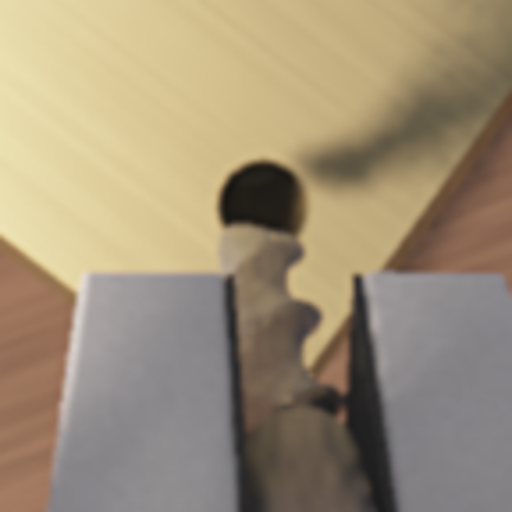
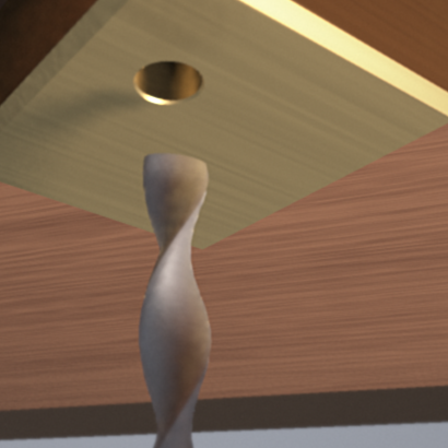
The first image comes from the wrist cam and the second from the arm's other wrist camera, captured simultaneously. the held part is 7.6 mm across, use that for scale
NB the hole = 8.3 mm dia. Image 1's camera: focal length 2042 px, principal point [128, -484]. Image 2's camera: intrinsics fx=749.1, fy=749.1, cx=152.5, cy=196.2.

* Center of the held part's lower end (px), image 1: [260, 248]
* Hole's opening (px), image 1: [263, 207]
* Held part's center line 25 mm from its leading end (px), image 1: [276, 336]
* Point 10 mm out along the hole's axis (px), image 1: [271, 238]
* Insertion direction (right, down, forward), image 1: [0.00, 0.06, 1.00]
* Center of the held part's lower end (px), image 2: [175, 161]
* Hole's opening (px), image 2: [168, 83]
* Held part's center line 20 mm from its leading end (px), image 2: [174, 327]
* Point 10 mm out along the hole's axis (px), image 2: [166, 151]
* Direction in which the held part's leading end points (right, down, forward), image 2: [0.02, -0.89, 0.45]
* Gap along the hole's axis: 11.7 mm
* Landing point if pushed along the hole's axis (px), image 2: [177, 81]
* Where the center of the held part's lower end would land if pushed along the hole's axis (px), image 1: [251, 211]
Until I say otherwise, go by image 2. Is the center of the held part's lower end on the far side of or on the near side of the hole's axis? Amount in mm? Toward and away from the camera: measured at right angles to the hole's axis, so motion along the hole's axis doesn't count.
0.4 mm to the near side
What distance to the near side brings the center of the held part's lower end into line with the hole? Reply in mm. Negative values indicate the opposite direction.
-0.4
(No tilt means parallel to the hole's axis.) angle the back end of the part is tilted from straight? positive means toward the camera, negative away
-2°
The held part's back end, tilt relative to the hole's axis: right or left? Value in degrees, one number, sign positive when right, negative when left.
1
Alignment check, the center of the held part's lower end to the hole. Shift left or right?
Left
